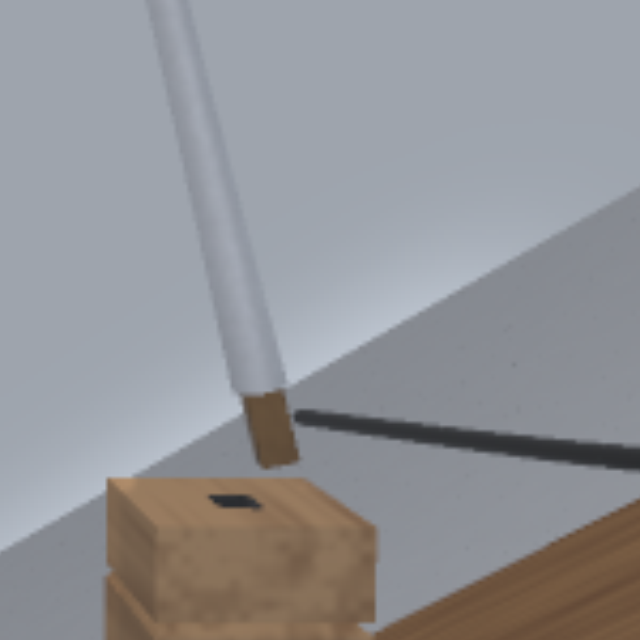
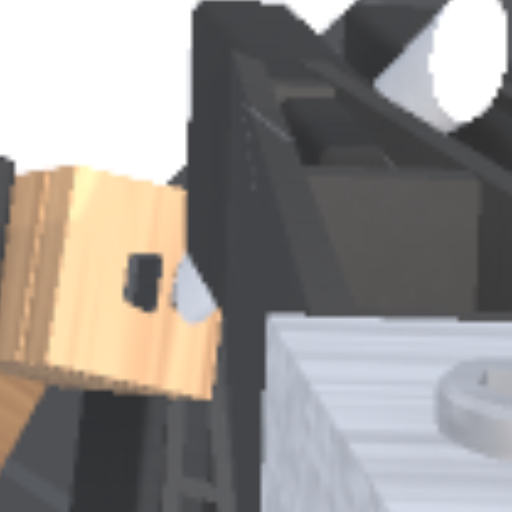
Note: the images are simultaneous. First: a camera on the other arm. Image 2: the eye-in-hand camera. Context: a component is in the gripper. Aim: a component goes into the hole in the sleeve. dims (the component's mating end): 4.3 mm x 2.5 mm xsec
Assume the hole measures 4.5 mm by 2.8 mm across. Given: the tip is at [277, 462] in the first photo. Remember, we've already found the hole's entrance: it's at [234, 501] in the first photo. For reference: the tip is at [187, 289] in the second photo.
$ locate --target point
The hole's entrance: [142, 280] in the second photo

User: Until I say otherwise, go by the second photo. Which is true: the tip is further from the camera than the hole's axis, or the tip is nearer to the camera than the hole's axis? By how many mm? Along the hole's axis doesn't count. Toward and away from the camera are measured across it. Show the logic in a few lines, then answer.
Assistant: The second photo: tip at [187, 289], hole at [142, 280]
The first photo: tip at [277, 462], hole at [234, 501]
Let g be the gap along the axis, d the offset away from the second photo's camera, and s the offset downward in the second photo
s ≈ 0.7 mm
In the second photo it looks 3.5 mm out along the axis: 0.37 g + 0.93 d = 3.5
In the first photo it looks 2.8 mm out along the axis: 0.98 g + 0.1 d - 0.18 s = 2.8
Solving: g = 2.7 mm, d = 2.7 mm
Final answer: 2.7 mm further

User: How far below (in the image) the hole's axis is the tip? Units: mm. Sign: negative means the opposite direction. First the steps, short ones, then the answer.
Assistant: Tip at [187, 289], hole at [142, 280]
Gap along the axis ≈ 2.7 mm
Pushed straight in, it lands at [174, 289]
Its miss has a component of 9.5 px toward the bottom of the picture
Scale that way ≈ 12.88 px/mm
Offset = 9.5 / 12.88 = 0.7 mm
Final answer: 0.7

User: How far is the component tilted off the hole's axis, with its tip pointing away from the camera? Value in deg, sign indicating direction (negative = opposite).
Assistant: 12

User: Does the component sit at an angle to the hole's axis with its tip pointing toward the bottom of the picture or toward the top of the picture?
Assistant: Down
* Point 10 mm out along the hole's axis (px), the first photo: [238, 355]
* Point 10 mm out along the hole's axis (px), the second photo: [191, 279]
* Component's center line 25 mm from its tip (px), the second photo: [250, 236]
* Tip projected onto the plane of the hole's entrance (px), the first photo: [276, 501]
